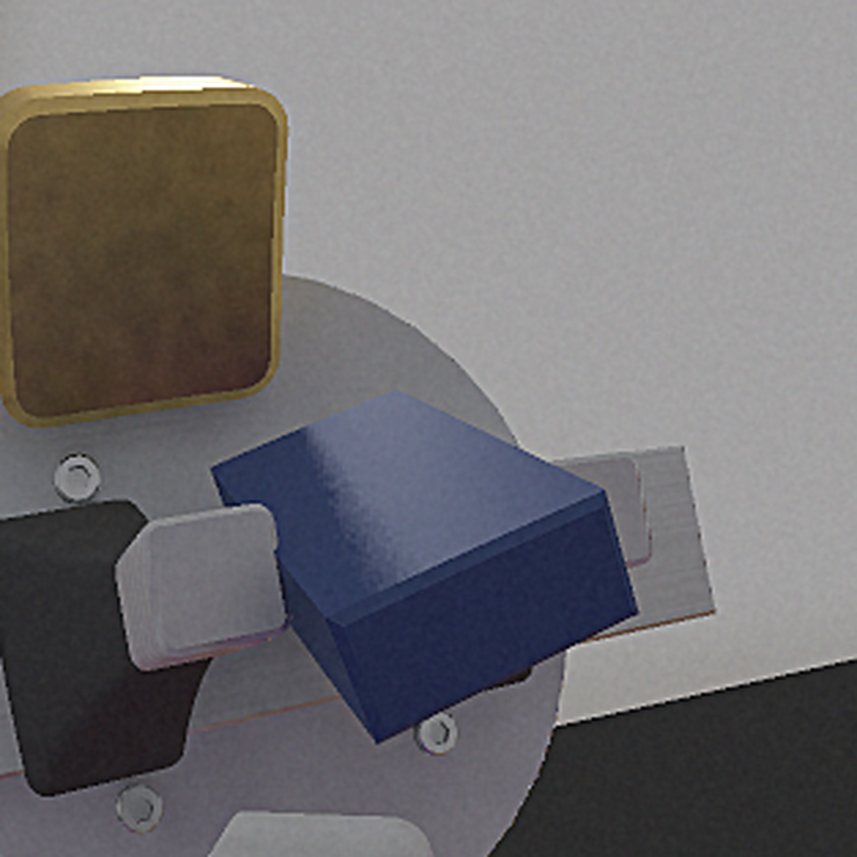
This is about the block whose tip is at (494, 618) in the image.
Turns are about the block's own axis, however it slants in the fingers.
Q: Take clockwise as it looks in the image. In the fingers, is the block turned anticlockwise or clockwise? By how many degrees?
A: Anticlockwise, 16°
